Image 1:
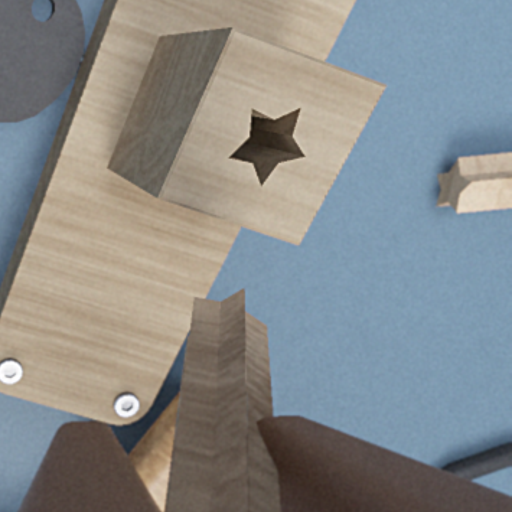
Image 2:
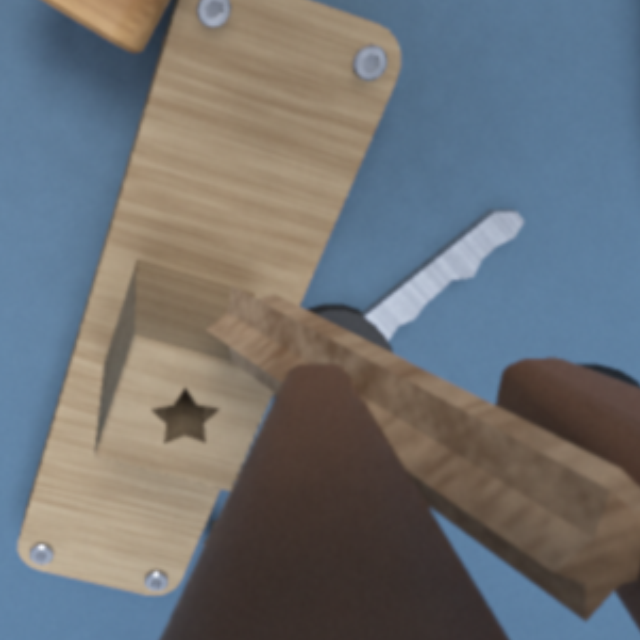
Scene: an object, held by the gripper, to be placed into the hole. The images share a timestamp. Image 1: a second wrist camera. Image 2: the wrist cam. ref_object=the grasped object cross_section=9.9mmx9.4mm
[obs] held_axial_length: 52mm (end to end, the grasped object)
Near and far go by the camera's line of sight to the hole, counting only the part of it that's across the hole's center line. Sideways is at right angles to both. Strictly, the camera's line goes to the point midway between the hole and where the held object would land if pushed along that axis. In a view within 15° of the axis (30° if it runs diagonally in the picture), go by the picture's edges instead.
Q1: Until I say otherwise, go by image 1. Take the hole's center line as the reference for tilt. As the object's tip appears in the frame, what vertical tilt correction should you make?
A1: Tip tilted down

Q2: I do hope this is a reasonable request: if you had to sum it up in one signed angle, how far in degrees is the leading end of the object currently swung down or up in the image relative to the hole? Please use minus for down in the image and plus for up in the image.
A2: +14.8°

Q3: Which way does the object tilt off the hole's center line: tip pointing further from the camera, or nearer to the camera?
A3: further

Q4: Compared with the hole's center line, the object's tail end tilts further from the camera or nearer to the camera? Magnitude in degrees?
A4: nearer, 15.8°

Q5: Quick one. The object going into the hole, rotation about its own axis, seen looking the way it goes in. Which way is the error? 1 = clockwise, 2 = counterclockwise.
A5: 2

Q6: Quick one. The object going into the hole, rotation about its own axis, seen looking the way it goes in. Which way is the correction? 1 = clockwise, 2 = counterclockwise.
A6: 1

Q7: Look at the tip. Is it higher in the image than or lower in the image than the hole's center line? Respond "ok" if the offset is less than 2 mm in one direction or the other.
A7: lower

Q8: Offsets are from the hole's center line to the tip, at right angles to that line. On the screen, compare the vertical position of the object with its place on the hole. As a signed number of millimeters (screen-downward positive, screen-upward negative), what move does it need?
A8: -21 mm

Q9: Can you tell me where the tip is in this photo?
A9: (224, 321)

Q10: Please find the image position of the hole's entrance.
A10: (269, 144)

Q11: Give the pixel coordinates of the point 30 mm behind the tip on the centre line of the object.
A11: (218, 450)

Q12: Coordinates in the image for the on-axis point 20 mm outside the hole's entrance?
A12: (351, 163)

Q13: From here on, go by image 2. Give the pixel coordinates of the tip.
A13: (244, 322)

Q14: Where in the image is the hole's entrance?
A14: (185, 418)

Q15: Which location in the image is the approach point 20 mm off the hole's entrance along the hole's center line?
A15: (192, 503)

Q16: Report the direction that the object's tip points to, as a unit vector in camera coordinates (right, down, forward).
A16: [-0.35, -0.32, 0.88]

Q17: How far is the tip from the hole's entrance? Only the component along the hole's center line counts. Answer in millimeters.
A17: 11 mm

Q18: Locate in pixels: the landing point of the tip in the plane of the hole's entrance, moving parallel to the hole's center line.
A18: (235, 288)

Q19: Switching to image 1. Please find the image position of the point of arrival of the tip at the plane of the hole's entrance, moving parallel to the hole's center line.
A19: (194, 295)
